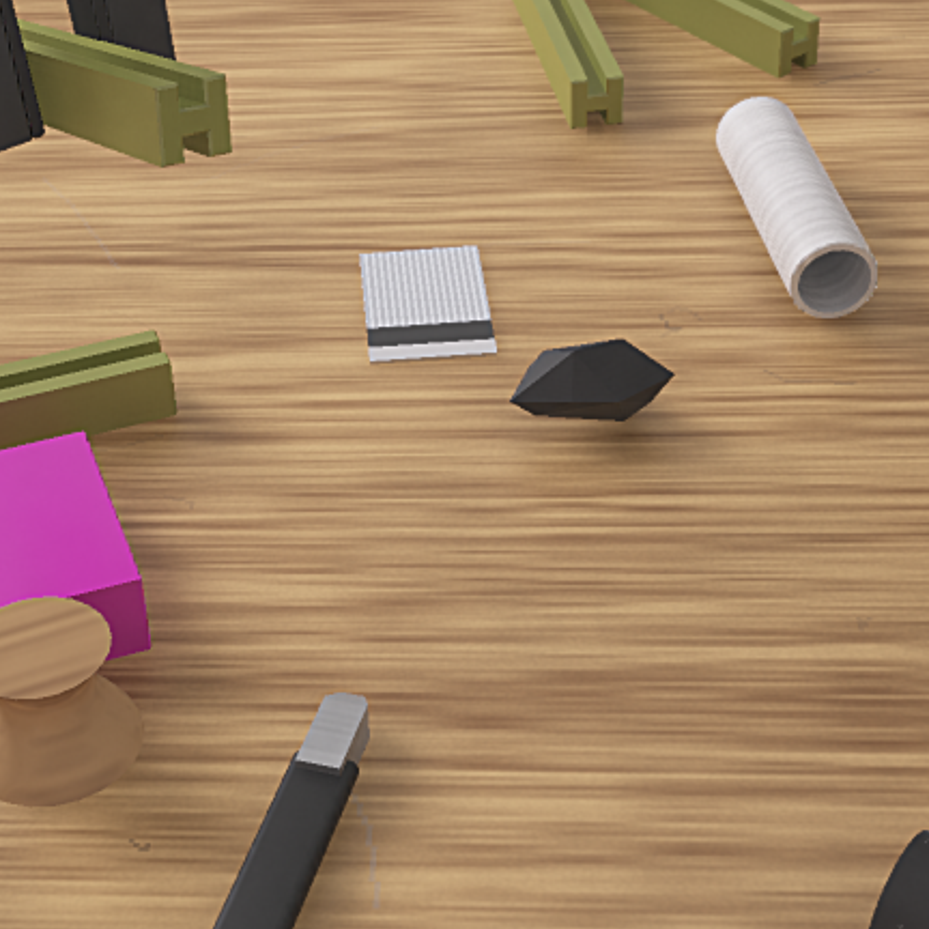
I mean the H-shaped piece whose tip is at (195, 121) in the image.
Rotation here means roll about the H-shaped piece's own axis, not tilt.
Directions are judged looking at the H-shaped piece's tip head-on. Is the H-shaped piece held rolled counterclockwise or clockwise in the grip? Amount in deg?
Clockwise, 8°
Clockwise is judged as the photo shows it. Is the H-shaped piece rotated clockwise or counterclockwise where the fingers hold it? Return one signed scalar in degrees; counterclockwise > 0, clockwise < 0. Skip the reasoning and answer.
-8
